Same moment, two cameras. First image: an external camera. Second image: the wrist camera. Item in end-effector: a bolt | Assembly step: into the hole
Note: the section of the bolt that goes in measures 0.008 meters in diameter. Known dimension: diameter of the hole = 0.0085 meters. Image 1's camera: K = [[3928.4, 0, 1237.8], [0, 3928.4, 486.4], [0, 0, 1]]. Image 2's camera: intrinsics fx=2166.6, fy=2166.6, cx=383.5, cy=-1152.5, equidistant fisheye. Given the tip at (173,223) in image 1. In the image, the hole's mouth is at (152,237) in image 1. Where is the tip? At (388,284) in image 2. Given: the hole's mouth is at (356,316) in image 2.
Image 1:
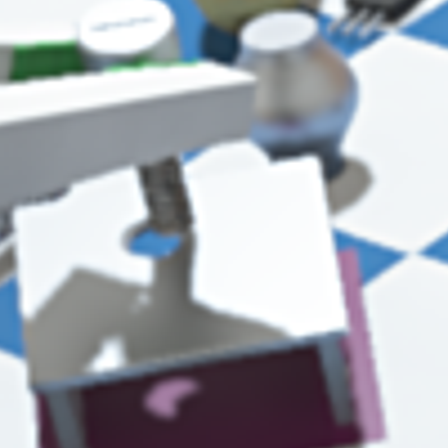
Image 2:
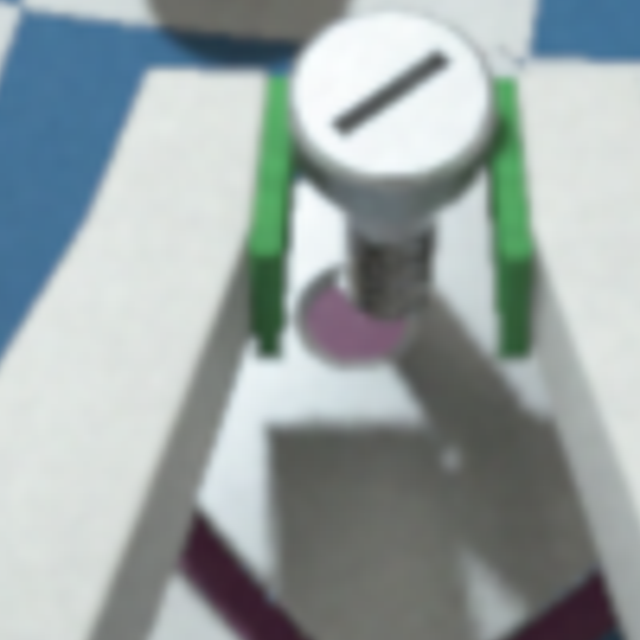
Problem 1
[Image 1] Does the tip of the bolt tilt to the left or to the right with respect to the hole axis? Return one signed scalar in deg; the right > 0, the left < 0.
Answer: 0
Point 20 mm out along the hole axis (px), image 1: (127,140)
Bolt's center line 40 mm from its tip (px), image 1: (124,25)
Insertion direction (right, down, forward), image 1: [0.01, 0.73, 0.68]
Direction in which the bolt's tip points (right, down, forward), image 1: [0.01, 0.73, 0.69]
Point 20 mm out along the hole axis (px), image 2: (353,234)
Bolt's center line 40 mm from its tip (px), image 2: (391,94)
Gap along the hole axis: 2.0 mm
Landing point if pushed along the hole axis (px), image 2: (388,292)
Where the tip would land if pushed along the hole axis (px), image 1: (175,232)
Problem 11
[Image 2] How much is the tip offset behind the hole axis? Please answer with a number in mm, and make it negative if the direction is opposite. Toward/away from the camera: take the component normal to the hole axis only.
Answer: 2.4
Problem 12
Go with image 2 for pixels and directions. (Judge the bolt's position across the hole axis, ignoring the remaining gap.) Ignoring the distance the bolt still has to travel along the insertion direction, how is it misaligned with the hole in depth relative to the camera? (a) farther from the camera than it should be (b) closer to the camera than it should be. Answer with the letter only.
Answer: a
